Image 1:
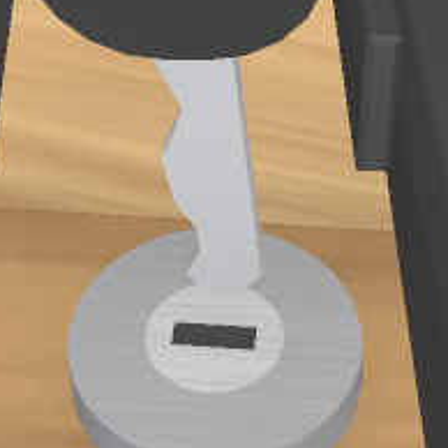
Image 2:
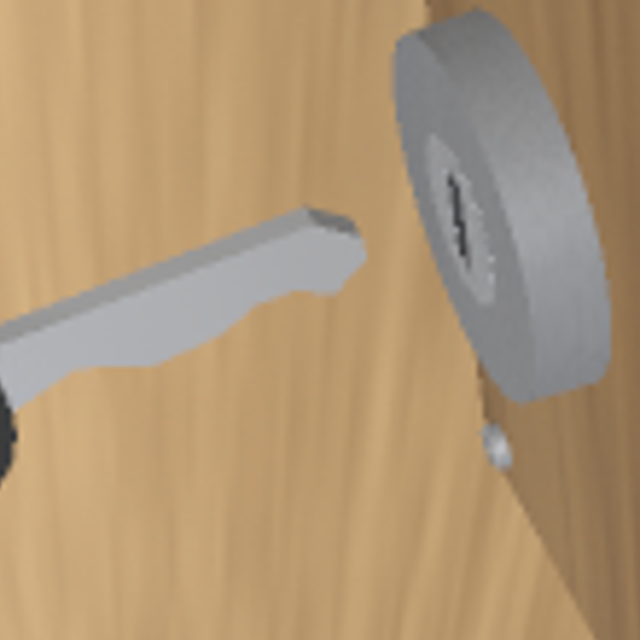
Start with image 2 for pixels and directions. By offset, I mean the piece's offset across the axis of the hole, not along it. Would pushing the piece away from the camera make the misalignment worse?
No

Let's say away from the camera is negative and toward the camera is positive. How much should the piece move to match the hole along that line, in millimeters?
-0.9 mm

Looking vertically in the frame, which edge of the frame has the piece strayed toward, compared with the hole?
The top edge

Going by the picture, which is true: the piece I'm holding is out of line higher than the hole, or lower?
higher

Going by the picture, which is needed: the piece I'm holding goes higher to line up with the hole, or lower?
lower

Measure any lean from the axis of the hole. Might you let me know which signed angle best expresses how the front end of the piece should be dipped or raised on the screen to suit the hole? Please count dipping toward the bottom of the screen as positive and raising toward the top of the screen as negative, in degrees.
+3°

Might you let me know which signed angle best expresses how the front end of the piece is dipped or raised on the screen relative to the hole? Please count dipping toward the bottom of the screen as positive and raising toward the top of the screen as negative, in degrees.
-3°

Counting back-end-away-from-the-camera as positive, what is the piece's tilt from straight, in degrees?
3 degrees

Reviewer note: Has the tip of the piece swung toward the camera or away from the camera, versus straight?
The tip has swung 3° toward the camera.

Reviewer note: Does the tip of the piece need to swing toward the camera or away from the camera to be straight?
The tip needs to swing 3° away from the camera.
